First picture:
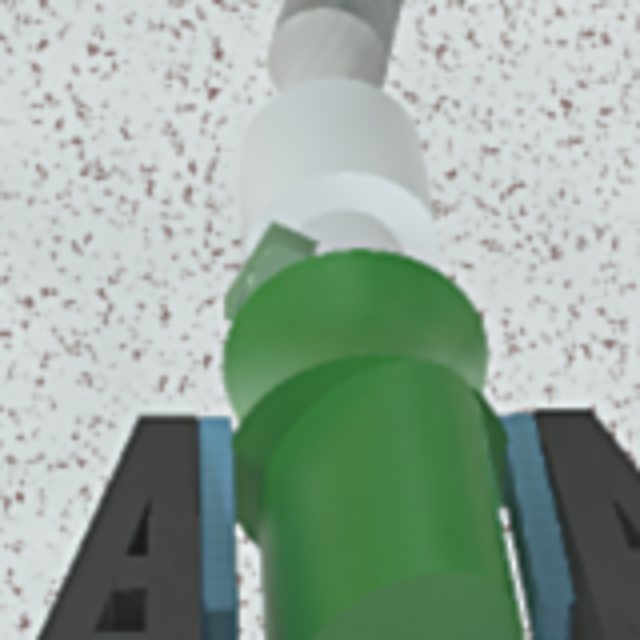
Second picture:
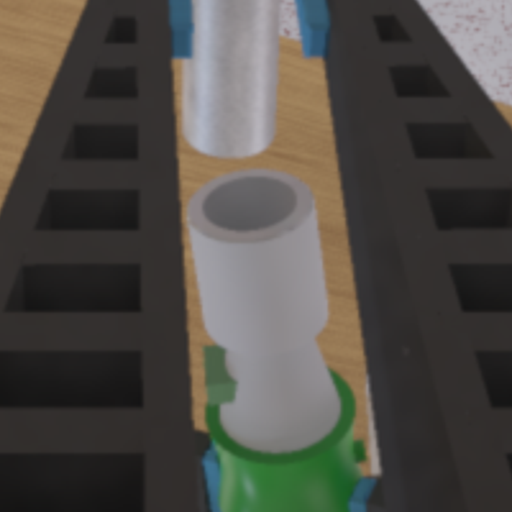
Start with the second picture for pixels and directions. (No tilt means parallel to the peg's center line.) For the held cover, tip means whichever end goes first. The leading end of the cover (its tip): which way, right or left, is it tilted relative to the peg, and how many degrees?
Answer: Left, 9.0°
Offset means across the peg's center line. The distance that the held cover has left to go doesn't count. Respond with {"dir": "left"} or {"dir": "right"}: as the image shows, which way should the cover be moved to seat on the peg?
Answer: {"dir": "left"}
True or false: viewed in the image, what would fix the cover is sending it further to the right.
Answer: False
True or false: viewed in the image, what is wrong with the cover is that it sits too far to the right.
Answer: True
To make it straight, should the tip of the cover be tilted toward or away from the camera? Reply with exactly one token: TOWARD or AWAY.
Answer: TOWARD
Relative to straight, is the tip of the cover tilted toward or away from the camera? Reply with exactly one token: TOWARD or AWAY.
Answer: AWAY
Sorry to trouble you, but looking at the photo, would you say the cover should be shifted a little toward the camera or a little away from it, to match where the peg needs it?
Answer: toward
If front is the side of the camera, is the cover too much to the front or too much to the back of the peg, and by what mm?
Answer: Too much to the back, 1.7 mm.
